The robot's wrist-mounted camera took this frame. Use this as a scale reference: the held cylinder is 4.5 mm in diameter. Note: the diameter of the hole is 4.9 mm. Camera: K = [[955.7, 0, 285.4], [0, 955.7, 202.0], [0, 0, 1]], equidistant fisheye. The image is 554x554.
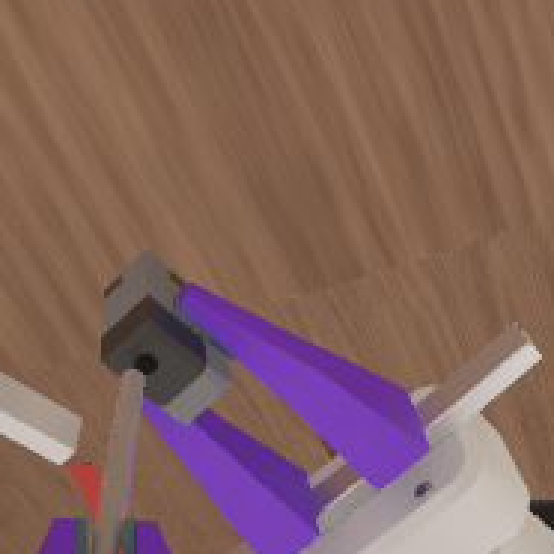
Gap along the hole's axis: 4.9 mm

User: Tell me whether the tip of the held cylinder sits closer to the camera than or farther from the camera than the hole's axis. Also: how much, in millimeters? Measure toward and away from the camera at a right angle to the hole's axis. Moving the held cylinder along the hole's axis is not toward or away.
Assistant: 0.3 mm closer

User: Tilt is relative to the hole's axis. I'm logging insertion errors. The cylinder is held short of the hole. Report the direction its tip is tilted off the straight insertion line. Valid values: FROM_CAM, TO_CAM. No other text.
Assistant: TO_CAM

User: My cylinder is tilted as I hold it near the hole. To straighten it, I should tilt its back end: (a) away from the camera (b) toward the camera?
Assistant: b
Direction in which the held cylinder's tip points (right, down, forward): [-0.04, -0.42, 0.91]
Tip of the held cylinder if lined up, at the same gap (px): [146, 378]
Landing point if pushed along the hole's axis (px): [133, 363]
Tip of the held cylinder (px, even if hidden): [133, 377]
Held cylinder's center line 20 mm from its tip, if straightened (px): [134, 441]

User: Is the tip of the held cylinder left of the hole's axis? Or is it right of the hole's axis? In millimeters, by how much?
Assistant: 2.5 mm left

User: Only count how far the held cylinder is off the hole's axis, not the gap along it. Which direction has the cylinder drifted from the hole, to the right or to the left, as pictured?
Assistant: It has drifted to the left.

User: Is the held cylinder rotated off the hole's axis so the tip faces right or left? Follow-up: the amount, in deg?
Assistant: 6° right
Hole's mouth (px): [146, 364]
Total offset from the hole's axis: 2.5 mm
